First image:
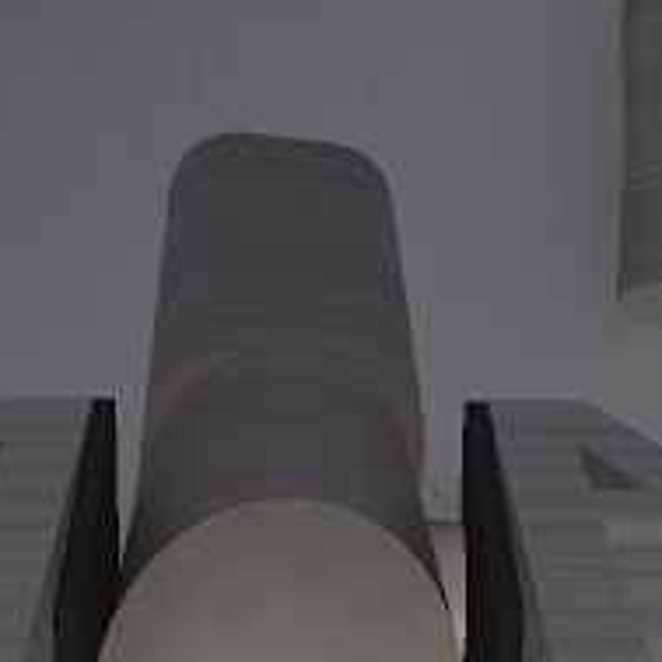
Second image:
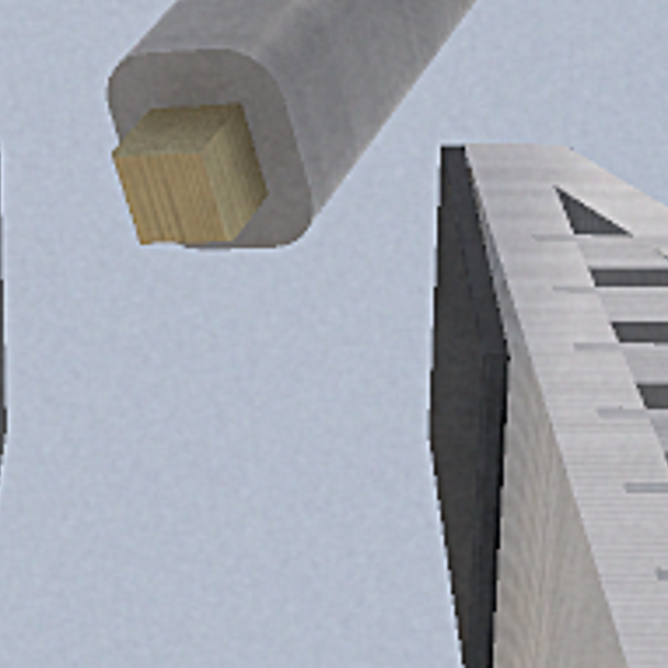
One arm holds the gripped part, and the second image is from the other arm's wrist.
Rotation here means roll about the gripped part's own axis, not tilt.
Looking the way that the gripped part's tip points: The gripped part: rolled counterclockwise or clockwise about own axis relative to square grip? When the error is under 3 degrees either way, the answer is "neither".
clockwise
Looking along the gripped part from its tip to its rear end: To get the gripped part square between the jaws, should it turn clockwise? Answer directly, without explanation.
yes
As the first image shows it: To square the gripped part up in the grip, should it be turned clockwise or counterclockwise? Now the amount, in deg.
7 degrees counterclockwise
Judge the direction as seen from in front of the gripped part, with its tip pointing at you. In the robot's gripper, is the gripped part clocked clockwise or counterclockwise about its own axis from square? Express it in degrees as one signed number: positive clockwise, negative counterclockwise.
-7
